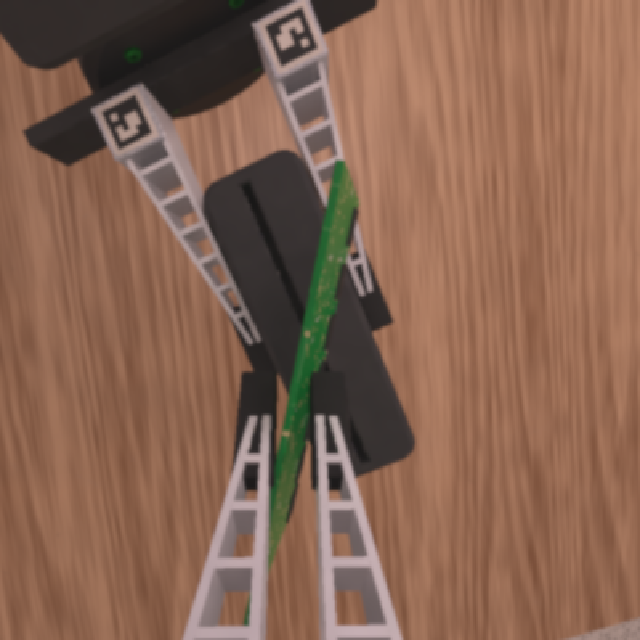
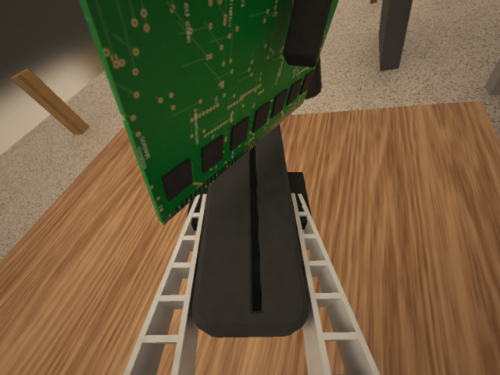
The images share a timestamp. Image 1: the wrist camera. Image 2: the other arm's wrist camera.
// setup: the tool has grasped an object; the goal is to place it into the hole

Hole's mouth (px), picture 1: [307, 330]
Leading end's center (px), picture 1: [321, 365]
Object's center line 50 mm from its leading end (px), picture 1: [293, 417]
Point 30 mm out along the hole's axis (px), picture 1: [304, 340]
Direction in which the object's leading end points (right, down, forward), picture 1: [0.16, -0.27, 0.95]
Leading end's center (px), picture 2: [252, 145]
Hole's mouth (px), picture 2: [253, 178]
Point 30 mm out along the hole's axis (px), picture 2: [254, 119]
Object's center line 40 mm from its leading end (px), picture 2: [272, 41]
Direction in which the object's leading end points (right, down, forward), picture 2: [-0.13, 0.63, 0.77]
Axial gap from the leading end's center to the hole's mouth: 9 mm
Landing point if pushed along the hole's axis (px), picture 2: [252, 160]
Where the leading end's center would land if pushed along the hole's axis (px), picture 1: [321, 361]

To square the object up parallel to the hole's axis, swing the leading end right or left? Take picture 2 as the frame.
Right

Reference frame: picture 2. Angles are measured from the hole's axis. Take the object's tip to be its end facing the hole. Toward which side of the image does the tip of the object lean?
Left

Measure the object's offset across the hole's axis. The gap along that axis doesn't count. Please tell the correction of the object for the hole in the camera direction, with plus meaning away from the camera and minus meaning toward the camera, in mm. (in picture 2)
-11 mm

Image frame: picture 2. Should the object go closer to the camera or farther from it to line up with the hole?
Closer

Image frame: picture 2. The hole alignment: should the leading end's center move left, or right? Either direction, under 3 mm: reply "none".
none

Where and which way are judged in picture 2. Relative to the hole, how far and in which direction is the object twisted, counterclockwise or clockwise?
It's twisted 35.4° clockwise.

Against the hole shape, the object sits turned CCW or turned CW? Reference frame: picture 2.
CW

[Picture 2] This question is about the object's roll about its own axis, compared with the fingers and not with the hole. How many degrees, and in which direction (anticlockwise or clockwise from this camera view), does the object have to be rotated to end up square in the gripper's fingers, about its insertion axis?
10.9°, anticlockwise

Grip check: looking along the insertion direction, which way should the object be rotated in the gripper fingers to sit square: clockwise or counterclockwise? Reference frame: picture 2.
Counterclockwise
